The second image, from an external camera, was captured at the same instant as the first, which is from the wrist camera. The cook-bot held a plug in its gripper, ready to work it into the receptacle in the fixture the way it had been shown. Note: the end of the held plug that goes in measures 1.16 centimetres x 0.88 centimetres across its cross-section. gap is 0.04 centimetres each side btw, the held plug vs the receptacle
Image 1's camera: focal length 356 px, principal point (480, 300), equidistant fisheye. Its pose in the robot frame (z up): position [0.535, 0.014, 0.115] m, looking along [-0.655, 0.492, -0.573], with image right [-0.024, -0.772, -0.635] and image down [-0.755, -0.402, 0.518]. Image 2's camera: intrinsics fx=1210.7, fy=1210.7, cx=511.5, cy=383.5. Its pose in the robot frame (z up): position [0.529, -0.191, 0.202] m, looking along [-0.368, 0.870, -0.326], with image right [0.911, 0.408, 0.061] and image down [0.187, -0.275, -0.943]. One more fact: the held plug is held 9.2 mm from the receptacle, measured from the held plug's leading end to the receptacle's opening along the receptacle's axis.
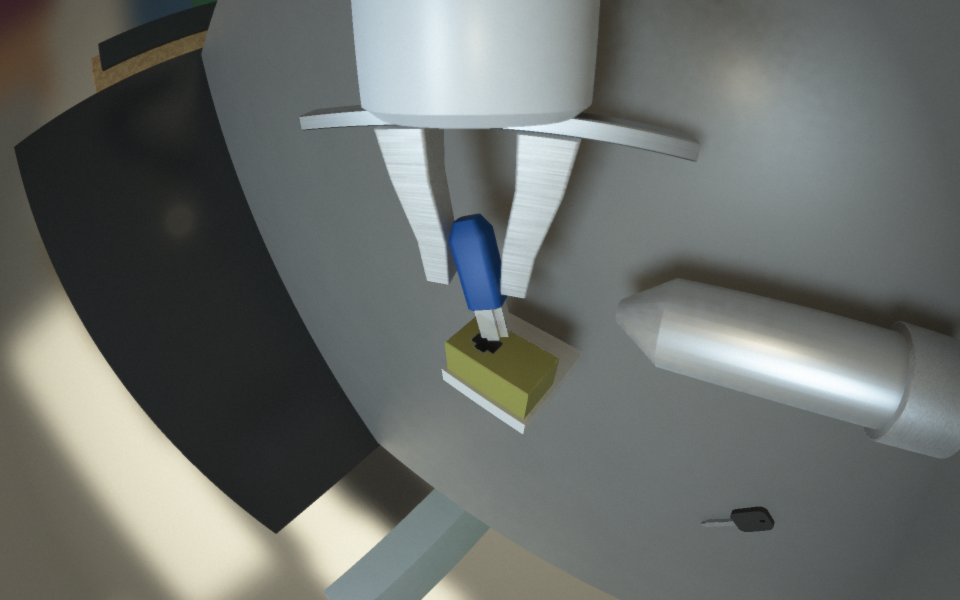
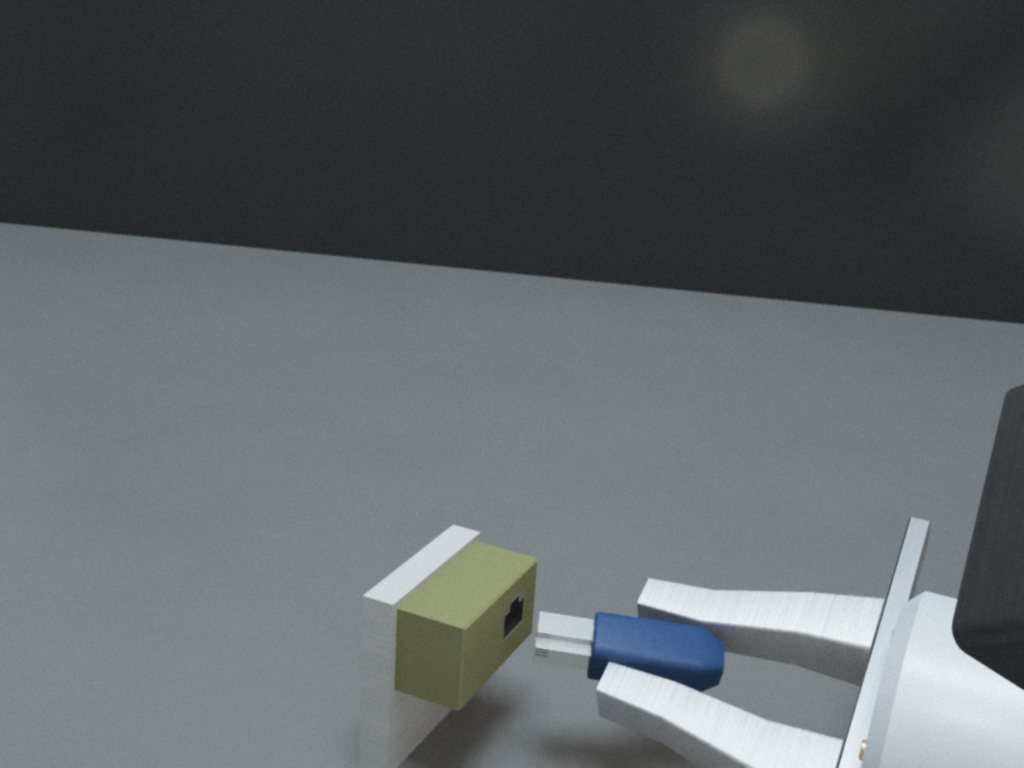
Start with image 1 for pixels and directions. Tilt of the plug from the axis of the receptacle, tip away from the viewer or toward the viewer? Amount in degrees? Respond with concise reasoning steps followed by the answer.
If it were straight, the plug would be seen about 43° from end-on
It's seen about 60° from end-on
Its back end leans 60 - 43 = 17° away from the viewer, so its tip points toward the viewer
So: 17° toward

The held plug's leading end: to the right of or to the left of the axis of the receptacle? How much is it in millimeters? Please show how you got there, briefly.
Tip at (497, 333), receptacle at (487, 341)
Gap along the axis ≈ 9.2 mm
Pushed straight in, it lands at (496, 347)
Its miss has a component of 9.7 px to the right
Scale that way ≈ 2.28 px/mm
Offset = 9.7 / 2.28 = 4.3 mm
So: 4.3 mm right

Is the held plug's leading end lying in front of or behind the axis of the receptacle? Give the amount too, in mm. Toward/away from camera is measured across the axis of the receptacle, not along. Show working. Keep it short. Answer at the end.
Image 1: tip at (497, 333), receptacle at (487, 341)
Image 2: tip at (535, 636), receptacle at (513, 618)
Let g be the gap along the axis, d the offset away from image 1's camera, and s the offset to the right in image 1
s ≈ 4.3 mm
In image 1 it looks 3.6 mm out along the axis: 0.66 g + 0.75 d - 0.02 s = 3.6
In image 2 it looks 7.1 mm out along the axis: 0.94 g + 0.32 d - 0.12 s = 7.1
Solving: g = 9.2 mm, d = -3.2 mm
So: 3.2 mm in front

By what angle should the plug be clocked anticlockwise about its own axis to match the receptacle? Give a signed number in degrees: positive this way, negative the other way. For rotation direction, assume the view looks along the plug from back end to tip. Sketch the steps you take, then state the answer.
Across its tip, its midline runs from (484, 333) to (510, 332)
Matched to the receptacle, that would run from (486, 330) to (508, 335)
So it's rolled about 23° anticlockwise
So: -23

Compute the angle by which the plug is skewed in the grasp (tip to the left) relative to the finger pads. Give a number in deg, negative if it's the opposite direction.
-18

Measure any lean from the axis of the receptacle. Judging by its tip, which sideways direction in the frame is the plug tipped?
Right
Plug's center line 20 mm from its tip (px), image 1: (486, 290)
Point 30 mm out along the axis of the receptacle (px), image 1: (487, 289)
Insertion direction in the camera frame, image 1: [0.01, 0.75, 0.67]
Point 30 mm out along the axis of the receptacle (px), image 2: (615, 648)
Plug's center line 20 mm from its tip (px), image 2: (609, 647)
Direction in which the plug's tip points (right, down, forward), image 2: [-0.99, -0.14, 0.03]
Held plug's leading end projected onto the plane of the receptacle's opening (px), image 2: (505, 626)
